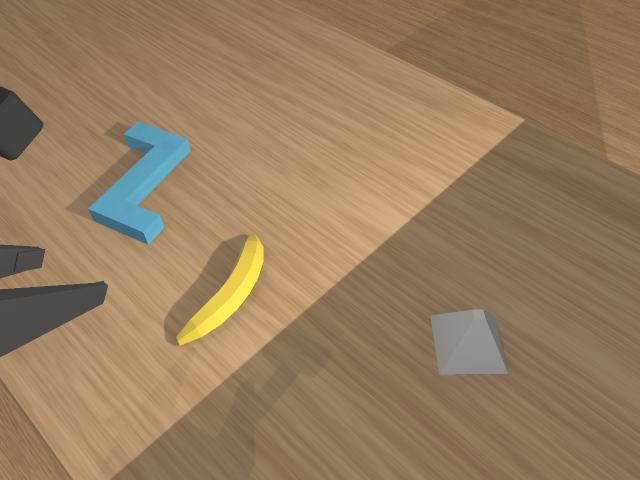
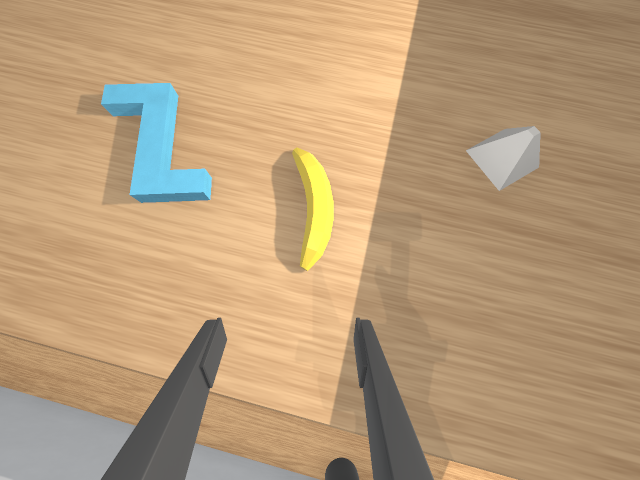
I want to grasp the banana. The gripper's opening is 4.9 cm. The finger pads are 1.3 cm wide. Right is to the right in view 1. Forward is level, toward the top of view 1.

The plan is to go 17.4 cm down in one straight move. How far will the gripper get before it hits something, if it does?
About 16.5 cm
